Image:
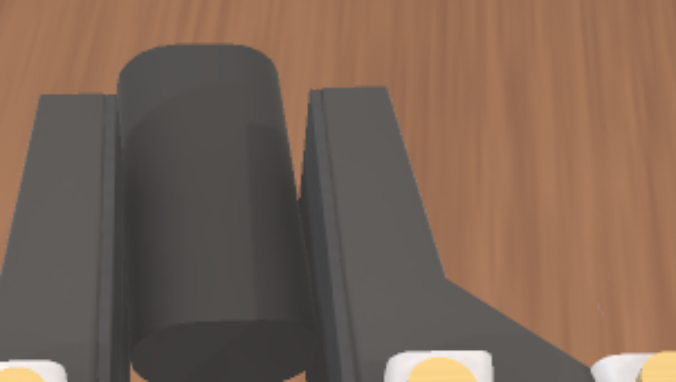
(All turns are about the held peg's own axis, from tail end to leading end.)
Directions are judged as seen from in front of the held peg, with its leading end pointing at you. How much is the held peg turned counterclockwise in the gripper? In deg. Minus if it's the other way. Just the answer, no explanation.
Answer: 4.2
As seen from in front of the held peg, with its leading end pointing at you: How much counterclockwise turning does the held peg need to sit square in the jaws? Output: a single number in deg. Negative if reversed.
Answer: -4.2
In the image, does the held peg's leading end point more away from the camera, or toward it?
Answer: away
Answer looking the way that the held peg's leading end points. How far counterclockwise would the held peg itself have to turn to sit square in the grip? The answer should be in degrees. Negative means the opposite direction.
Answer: 4.2
